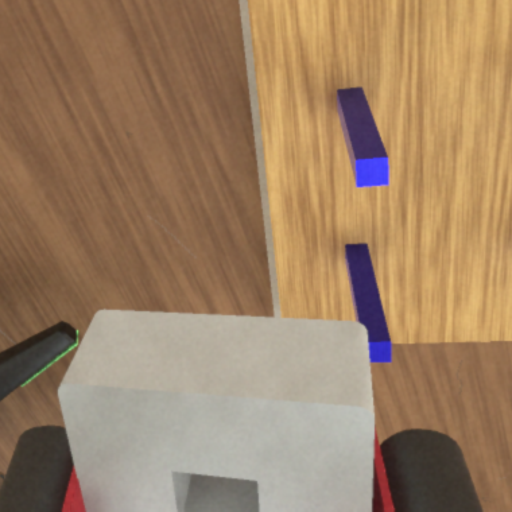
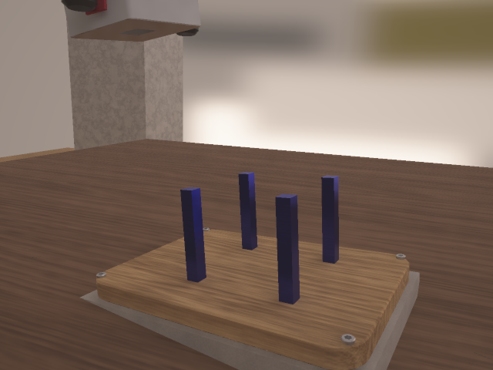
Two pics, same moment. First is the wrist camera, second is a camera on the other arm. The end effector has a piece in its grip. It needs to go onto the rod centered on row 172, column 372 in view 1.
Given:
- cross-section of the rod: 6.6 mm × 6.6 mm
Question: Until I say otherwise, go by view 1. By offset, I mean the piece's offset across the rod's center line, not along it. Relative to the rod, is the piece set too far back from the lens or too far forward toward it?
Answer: Too far back from the lens, 2.1 mm.

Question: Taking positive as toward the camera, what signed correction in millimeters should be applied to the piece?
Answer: +2.1 mm

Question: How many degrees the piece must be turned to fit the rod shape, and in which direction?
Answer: 3° counterclockwise

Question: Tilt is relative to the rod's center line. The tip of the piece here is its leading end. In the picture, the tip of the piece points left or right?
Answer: right

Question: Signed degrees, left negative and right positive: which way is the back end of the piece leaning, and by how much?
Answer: -4°

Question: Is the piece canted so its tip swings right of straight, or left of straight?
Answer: Right

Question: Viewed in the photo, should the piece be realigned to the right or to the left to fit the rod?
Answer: Right

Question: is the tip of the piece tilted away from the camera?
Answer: yes

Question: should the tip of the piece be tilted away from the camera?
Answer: no
